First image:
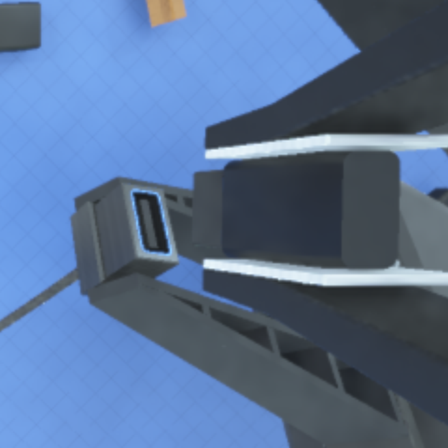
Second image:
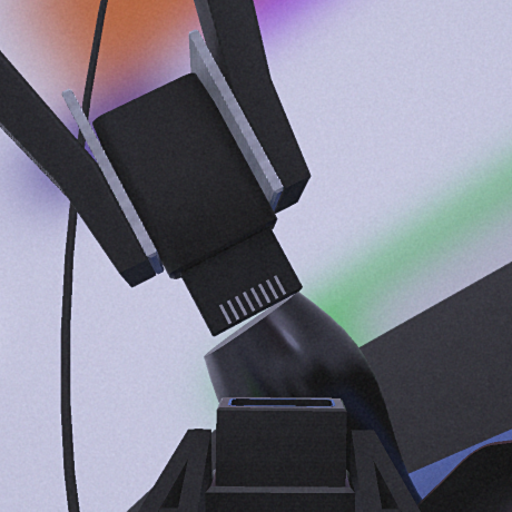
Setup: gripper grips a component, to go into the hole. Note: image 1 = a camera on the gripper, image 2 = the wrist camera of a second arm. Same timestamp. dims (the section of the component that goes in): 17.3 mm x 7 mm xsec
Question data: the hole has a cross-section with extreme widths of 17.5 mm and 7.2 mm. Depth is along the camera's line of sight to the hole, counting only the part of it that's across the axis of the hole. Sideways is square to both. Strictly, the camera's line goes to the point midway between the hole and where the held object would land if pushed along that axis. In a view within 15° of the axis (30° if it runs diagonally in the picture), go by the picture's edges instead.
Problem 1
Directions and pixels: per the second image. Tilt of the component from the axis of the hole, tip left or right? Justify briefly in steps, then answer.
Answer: Tip at [257, 312]
30 mm back along its center line: [176, 161]
If it were straight, that would be at [260, 138]
The difference has a component of 84.1 px left
At about 5.79 px/mm, that's 84.1 / 5.79 = 14.5 mm
Its tail end leans asin(14.5 / 30) = 29° that way, so its tip points right
Answer: right

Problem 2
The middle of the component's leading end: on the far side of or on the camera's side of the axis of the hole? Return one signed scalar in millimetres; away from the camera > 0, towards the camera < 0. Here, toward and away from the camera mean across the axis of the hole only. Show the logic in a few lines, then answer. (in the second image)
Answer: The second image: tip at [257, 312], hole at [281, 402]
The first image: tip at [207, 208], hole at [150, 221]
Let g be the gap along the axis, d the offset away from the second image's camera, and s the offset to the right in the second image
s ≈ -4.3 mm
In the second image it looks 15.2 mm out along the axis: 0.99 g + 0.16 d = 15.2
In the first image it looks 10.6 mm out along the axis: 0.71 g - 0.56 d + 0.43 s = 10.6
Solving: g = 15.7 mm, d = -2.3 mm
Answer: -2.3

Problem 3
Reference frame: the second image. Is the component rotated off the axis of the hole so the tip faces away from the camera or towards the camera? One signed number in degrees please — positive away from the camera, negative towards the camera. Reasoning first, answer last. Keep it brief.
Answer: If it were straight, the component would be seen about 86° from end-on
It's seen about 92° from end-on
Its tail end leans 92 - 86 = 6° away from the camera, so its tip points towards the camera
Answer: -6

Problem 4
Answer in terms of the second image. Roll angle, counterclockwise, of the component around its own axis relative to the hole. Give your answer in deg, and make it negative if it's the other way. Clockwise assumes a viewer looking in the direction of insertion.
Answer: 7
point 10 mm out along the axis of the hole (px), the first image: [176, 203]
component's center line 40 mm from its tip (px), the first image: [361, 209]
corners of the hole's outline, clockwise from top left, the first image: [131, 190], [157, 194], [170, 254], [143, 250]
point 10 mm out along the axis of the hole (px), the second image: [282, 345]
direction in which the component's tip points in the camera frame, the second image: [0.48, 0.88, -0.08]
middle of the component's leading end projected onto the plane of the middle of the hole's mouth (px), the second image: [256, 404]
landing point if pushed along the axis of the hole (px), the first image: [162, 237]
